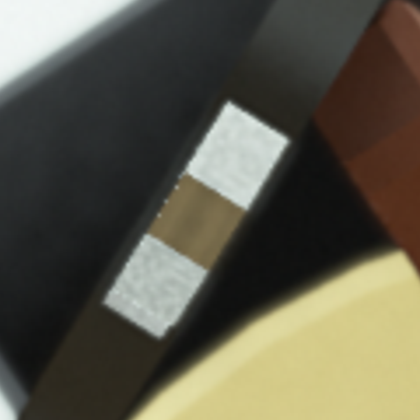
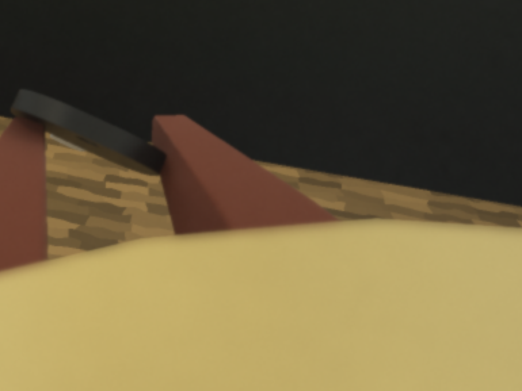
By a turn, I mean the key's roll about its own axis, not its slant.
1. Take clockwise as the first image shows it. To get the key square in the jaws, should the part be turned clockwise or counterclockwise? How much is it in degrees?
Clockwise, 25°

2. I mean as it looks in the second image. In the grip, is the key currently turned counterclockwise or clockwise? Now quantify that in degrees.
Clockwise, 25°

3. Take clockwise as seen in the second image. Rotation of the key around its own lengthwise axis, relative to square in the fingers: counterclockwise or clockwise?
Clockwise
